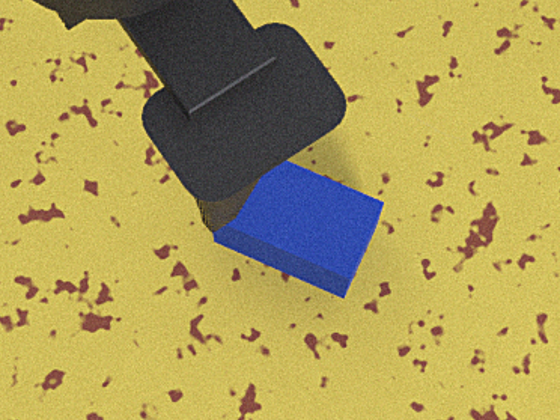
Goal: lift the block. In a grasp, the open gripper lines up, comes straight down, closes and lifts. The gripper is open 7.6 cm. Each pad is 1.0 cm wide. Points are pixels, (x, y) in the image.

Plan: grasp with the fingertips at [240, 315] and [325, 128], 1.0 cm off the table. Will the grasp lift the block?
Yes
